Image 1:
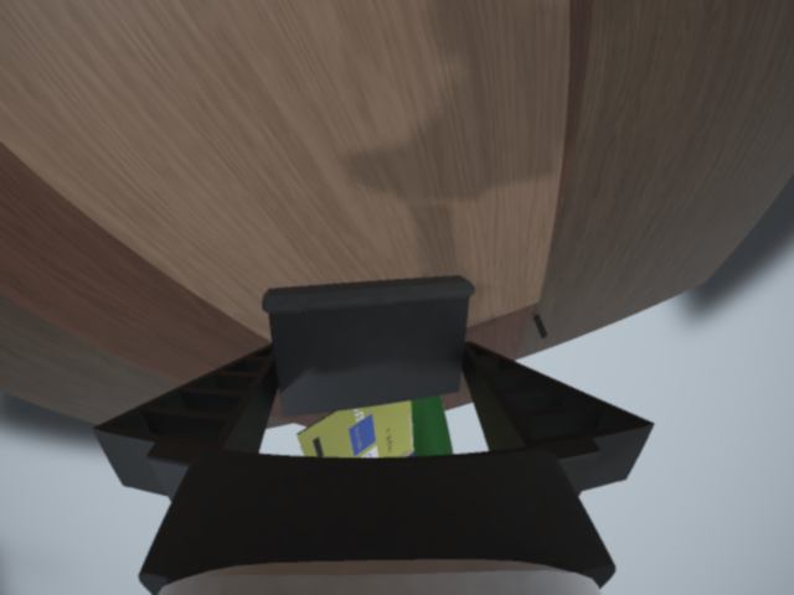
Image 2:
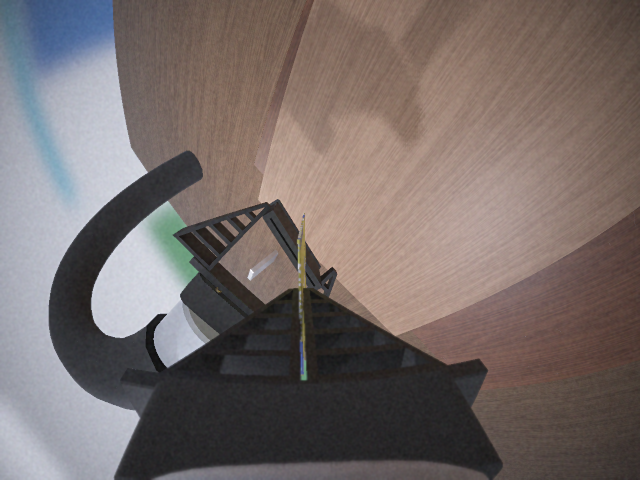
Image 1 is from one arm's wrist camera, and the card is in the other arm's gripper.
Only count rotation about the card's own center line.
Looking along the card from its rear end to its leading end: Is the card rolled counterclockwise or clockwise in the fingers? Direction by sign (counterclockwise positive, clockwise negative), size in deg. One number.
-0.1
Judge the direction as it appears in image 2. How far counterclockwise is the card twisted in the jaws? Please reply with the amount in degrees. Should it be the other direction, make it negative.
-0.1
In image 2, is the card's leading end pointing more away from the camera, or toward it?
Away
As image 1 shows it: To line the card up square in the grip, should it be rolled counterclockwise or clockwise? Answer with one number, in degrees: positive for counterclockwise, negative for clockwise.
-0.1
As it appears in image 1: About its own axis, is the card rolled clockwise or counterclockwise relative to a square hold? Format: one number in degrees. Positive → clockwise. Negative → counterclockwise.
-0.1
